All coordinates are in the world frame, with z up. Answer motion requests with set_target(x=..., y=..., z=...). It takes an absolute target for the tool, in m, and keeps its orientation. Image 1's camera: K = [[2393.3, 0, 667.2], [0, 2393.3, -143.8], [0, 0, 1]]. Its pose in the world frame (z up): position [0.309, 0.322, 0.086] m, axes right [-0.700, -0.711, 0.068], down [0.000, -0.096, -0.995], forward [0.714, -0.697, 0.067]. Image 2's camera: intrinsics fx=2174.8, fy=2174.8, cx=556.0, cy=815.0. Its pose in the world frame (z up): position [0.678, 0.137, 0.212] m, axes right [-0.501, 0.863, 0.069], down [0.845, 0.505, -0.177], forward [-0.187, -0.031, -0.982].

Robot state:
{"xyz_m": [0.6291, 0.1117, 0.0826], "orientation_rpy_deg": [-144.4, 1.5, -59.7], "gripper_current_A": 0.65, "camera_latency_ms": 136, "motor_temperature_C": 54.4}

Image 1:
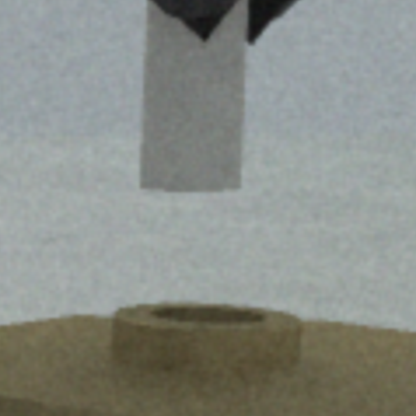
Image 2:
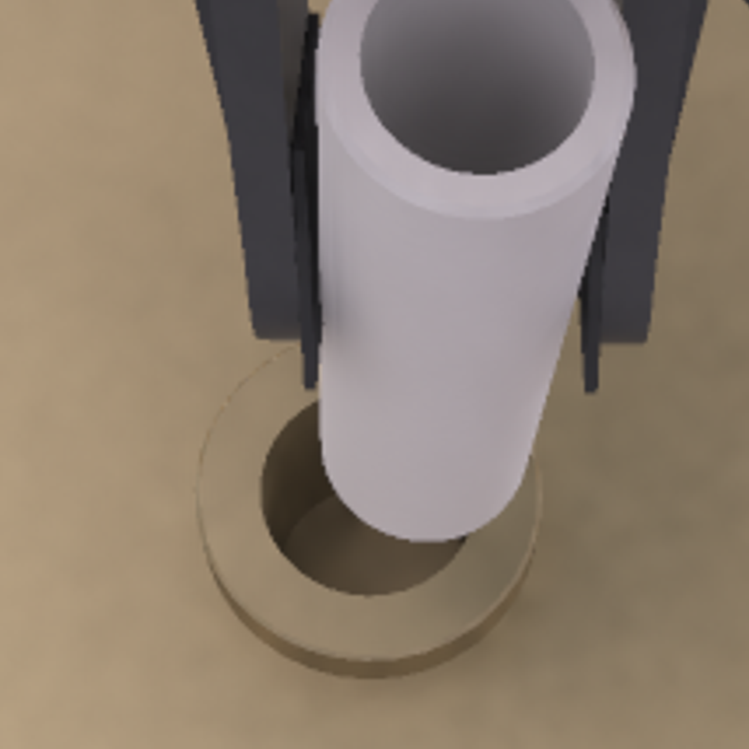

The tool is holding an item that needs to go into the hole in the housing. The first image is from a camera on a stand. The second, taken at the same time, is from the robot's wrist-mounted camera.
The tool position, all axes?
[0.6291, 0.1117, 0.0826]
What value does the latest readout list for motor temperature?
54.4 C
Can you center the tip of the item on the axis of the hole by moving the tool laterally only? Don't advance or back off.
set_target(x=0.6291, y=0.1064, z=0.0826)
